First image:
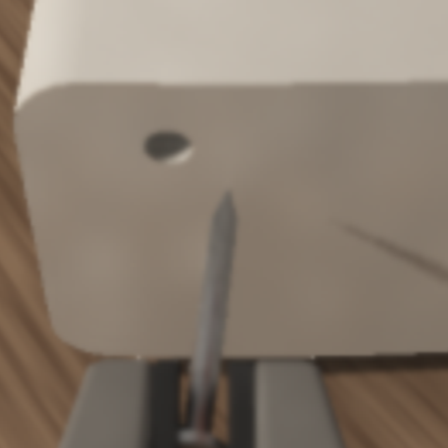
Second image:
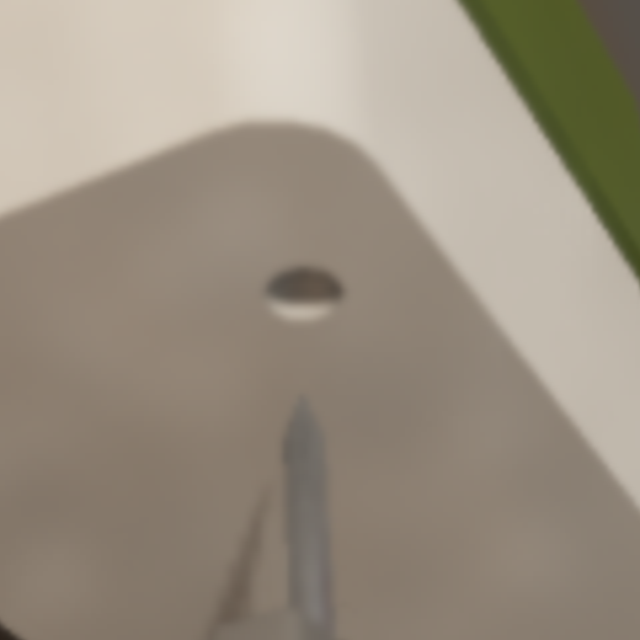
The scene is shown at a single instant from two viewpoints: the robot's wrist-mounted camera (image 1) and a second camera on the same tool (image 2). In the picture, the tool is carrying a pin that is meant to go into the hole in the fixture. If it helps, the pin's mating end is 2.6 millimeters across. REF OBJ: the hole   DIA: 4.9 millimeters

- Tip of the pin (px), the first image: [228, 190]
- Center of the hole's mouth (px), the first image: [167, 147]
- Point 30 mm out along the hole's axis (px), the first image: [155, 414]
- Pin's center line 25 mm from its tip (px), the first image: [200, 403]
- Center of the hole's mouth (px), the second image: [303, 293]
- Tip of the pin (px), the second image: [302, 395]
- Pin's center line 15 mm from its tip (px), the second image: [310, 580]
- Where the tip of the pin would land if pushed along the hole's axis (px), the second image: [300, 362]
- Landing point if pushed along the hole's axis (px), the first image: [228, 170]

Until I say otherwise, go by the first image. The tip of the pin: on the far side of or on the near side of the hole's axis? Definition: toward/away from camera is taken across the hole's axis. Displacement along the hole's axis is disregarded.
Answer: Far side

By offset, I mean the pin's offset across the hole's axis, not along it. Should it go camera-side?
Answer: Yes.

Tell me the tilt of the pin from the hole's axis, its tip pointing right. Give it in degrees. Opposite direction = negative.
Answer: +5.5

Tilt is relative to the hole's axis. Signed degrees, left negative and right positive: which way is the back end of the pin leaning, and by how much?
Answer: -5.5°

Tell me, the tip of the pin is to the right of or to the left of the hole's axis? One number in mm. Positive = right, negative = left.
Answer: +6.1

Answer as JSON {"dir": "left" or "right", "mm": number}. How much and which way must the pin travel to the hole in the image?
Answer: {"dir": "left", "mm": 6.1}

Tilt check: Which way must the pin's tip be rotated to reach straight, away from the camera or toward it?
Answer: The tip must be rotated 2.5° toward the camera.
